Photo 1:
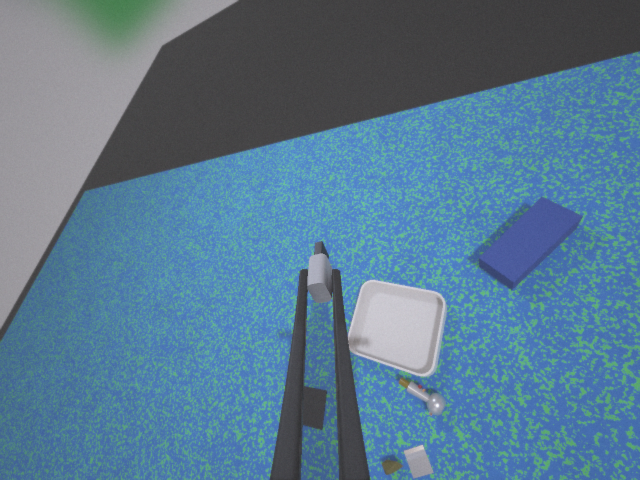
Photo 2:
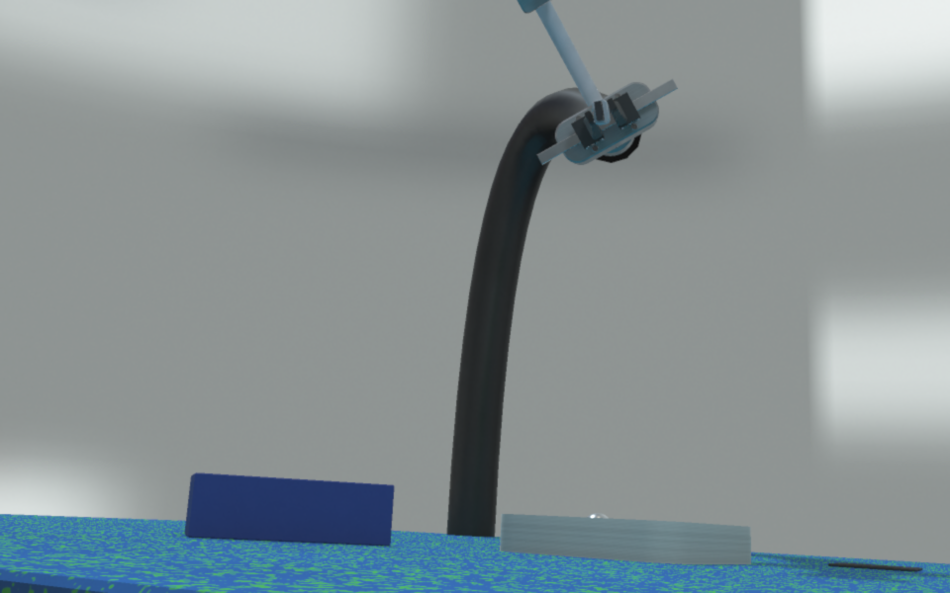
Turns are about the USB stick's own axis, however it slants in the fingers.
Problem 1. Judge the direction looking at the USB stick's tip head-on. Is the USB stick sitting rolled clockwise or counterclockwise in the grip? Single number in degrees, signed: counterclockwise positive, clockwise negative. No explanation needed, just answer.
-19.7
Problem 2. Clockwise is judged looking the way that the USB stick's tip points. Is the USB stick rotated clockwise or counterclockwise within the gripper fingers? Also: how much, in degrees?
19.7° counterclockwise
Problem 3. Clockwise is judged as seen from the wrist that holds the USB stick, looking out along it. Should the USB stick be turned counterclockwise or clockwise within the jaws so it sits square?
clockwise
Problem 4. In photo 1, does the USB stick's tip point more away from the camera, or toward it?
away
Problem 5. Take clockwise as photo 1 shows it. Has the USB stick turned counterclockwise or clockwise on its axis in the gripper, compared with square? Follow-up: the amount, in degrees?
19.7° counterclockwise
